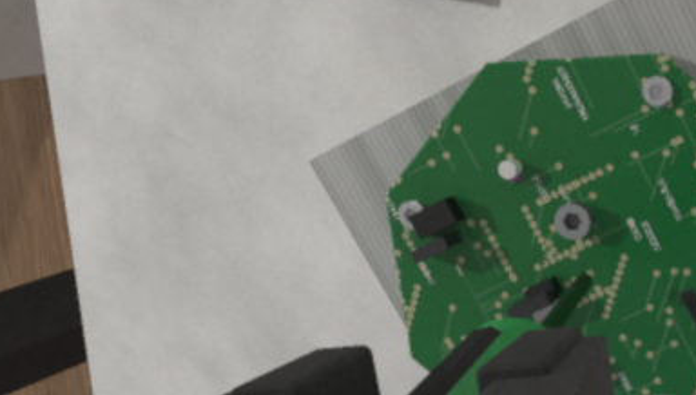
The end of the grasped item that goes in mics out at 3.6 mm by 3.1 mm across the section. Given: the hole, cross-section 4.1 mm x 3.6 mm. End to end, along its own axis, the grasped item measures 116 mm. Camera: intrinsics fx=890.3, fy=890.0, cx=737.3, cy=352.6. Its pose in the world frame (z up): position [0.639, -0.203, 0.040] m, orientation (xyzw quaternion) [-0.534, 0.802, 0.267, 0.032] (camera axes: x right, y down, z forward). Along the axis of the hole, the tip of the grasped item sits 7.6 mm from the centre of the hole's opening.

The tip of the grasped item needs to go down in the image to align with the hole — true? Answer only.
no
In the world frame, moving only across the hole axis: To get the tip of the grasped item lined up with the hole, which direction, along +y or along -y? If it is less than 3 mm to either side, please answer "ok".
ok
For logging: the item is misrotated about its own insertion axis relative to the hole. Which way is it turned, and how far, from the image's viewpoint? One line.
clockwise 20.0 degrees
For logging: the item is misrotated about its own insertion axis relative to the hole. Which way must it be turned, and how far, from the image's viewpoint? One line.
counterclockwise 20.0 degrees
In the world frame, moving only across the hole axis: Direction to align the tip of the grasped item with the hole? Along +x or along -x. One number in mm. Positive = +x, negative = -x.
12
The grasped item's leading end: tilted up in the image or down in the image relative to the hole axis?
up
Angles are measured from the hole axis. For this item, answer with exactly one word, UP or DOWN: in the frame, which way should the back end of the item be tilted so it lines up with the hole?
UP
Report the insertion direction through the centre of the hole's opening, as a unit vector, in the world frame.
[0.00, 0.31, -0.95]
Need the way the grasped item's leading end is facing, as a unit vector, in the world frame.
[0.06, 0.32, -0.94]
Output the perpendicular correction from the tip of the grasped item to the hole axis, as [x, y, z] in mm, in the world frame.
[11.8, -1.1, -0.4]
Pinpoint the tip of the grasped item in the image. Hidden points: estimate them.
(584, 280)
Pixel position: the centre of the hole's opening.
(572, 221)
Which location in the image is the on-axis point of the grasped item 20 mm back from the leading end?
(565, 306)
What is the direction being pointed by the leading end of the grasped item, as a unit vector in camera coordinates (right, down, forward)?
[0.02, -0.33, 0.94]
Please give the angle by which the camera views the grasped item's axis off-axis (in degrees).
18.1
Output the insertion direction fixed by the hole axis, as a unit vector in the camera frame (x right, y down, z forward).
[0.06, -0.28, 0.96]
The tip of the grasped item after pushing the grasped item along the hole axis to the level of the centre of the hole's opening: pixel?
(592, 272)
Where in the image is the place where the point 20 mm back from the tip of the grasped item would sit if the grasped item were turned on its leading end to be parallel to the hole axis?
(561, 301)
